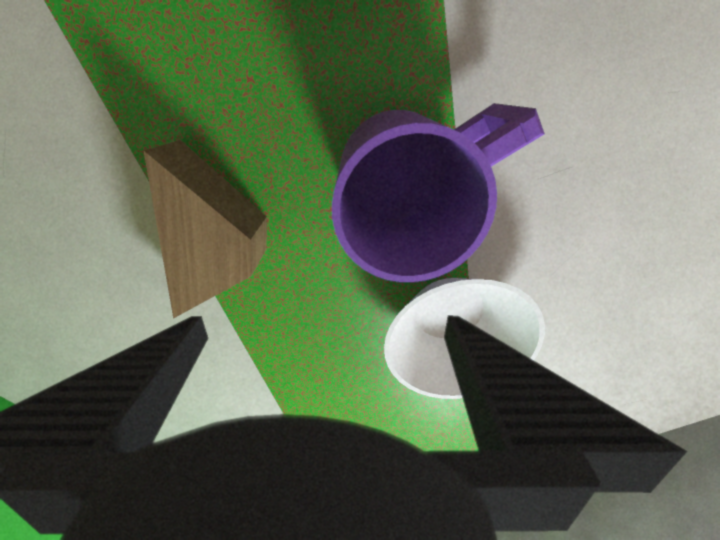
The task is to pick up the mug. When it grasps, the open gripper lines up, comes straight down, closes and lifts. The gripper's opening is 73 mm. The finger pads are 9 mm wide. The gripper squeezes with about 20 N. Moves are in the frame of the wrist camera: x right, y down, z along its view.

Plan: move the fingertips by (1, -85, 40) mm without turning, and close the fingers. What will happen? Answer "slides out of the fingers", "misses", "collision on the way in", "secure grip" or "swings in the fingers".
collision on the way in

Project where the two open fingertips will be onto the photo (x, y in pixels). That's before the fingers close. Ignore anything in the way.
(253, 112) and (423, 112)

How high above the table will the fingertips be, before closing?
63 mm
